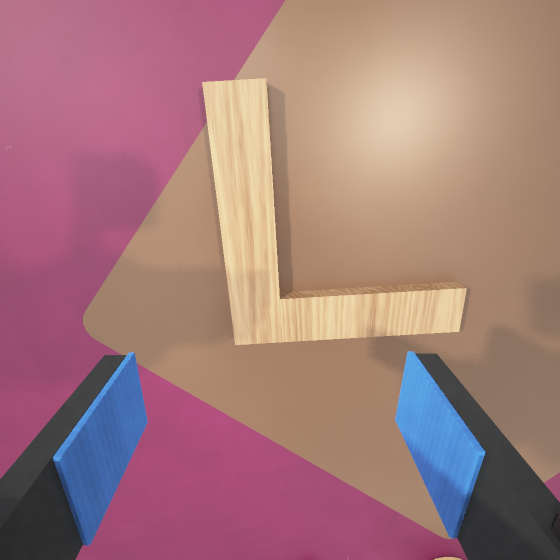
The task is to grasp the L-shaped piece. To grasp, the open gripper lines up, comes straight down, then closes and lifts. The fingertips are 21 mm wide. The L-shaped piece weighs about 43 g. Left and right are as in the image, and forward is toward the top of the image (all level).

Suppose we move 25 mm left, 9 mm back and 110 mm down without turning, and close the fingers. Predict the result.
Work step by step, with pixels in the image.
Open fingertips: [173, 271] and [284, 271]
Their height above the table: 2 mm
Way in: clear.
The fingers overlap it by 8 mm from their tips.
Width at the pads: 28 mm
Once gripped, the pads press on it head-on.
Weight: about 43 g
Center of mass: [305, 267], 30 mm horizontally from the middle of where it's gripped
The pads can hold that.
Answer: It's held firmly, and lifts cleanly.
